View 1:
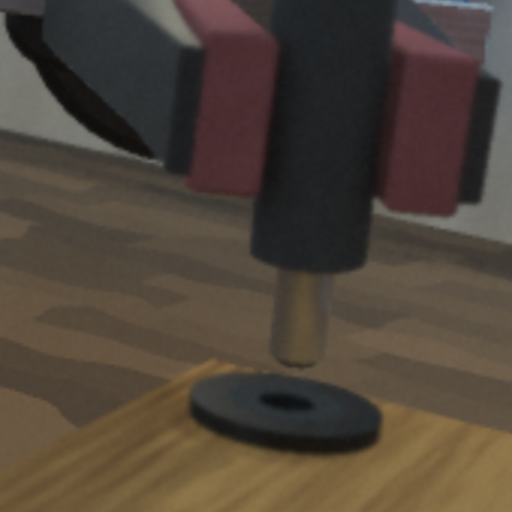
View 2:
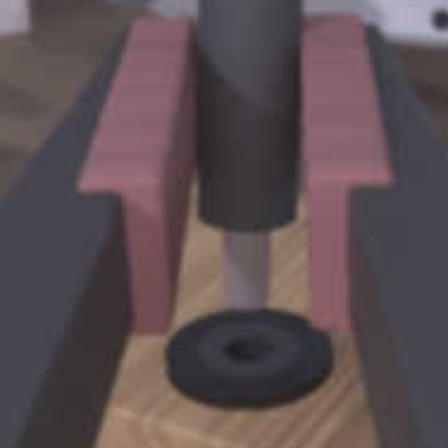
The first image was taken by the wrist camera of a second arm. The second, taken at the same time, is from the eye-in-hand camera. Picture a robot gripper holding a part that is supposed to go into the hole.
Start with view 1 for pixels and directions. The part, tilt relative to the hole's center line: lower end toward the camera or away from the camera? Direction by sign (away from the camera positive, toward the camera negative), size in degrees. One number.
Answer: +6
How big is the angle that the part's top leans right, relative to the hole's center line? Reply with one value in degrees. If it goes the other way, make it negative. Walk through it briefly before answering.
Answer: Lower end at [296, 360]
30 mm back along its center line: [328, 59]
If it were straight, that would be at [340, 55]
The difference has a component of 11.0 px left
At about 10.85 px/mm, that's 11.0 / 10.85 = 1.0 mm
Its top leans asin(1.0 / 30) = 2° that way, so its lower end points right
=> -2
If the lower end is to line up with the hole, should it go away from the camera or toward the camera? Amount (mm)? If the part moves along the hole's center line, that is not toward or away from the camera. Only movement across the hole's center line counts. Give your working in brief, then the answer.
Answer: View 1: lower end at [296, 360], hole at [286, 402]
View 2: lower end at [246, 305], hole at [248, 349]
Let g be the gap along the axis, d the offset away from view 1's camera, and s the offset to the right in view 1
s ≈ 0.4 mm
In view 1 it looks 4.2 mm out along the axis: 0.95 g + 0.3 d = 4.2
In view 2 it looks 5.0 mm out along the axis: 0.85 g - 0.52 d + 0.12 s = 5.0
Solving: g = 4.9 mm, d = -1.5 mm
=> away, 1.5 mm
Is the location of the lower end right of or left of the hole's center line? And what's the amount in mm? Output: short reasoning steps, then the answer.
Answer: Lower end at [296, 360], hole at [286, 402]
Gap along the axis ≈ 4.9 mm
Pushed straight in, it lands at [289, 407]
Its miss has a component of 3.7 px right
Scale that way ≈ 10.15 px/mm
Offset = 3.7 / 10.15 = 0.4 mm
=> right, 0.4 mm
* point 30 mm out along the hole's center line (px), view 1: [329, 104]
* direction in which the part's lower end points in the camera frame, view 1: [-0.06, 0.94, 0.34]
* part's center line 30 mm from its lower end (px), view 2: [249, 46]
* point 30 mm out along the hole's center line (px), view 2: [236, 103]
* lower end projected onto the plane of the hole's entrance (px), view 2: [248, 341]
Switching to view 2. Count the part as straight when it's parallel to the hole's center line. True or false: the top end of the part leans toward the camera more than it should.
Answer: False
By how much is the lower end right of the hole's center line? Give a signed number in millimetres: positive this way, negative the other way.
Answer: 0.0
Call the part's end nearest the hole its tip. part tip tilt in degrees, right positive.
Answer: -3
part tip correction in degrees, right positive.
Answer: 3
